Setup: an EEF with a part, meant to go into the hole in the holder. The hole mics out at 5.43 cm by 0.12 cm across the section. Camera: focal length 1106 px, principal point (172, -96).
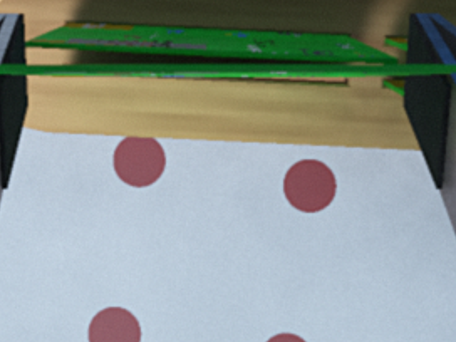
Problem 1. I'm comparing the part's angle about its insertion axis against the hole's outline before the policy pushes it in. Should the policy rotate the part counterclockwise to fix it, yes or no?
No.

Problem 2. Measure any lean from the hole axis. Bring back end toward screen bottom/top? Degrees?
Toward screen bottom, 6°
